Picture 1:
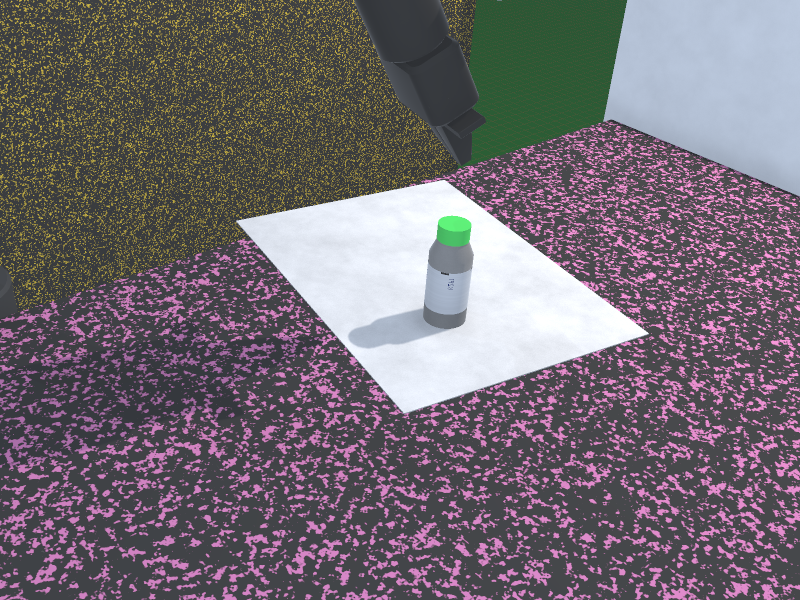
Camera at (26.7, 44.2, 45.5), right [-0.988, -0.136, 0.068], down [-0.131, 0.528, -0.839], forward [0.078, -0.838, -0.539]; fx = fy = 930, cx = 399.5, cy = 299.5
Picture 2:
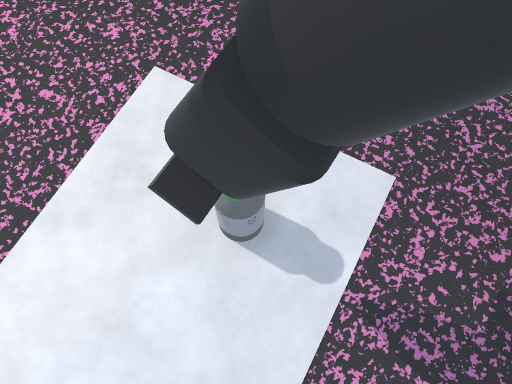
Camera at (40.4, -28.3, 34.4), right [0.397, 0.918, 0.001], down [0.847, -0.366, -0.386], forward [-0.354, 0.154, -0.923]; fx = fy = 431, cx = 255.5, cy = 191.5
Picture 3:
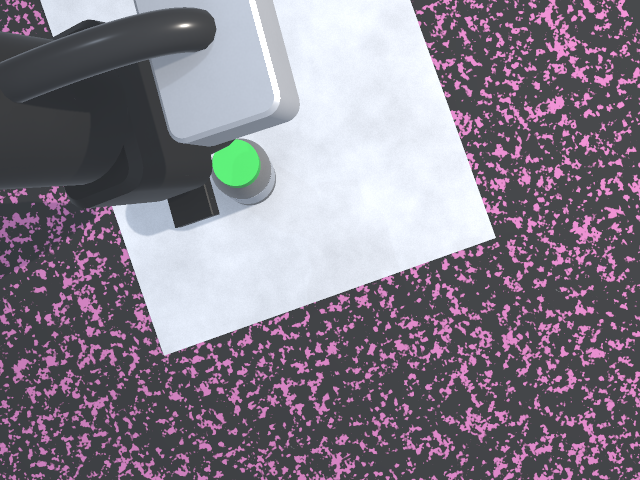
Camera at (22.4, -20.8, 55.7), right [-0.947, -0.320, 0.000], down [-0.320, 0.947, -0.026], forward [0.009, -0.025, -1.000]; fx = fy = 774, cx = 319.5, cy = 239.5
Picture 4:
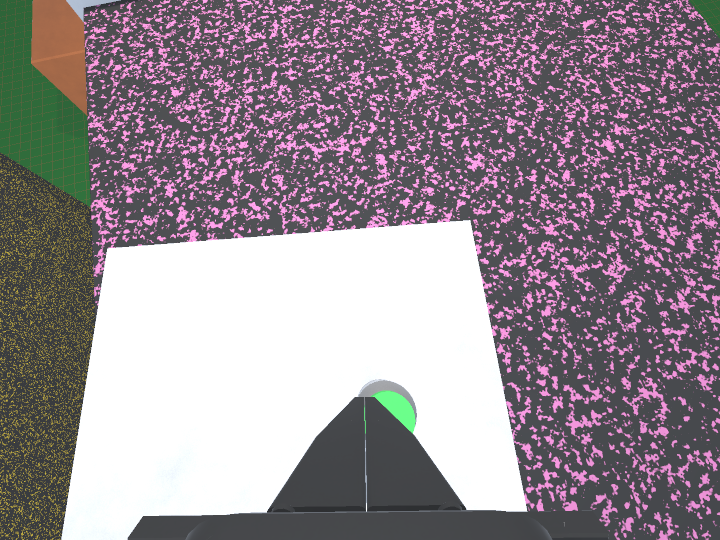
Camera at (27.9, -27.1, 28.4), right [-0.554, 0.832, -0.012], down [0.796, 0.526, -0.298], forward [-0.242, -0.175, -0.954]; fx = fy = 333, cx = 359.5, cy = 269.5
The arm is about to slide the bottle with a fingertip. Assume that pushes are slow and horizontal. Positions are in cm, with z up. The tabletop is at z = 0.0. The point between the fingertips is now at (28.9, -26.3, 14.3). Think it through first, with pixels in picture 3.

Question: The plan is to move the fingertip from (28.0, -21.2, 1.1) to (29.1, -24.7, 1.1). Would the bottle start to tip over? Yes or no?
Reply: Center of mass: (244, 172)
Path: (246, 228) to (248, 177)
The push is 1.1 cm up, and the edge of the base is 1.9 cm past the center of mass.
Tipping takes table friction over about 1.7, and most tables have less.
Answer: No
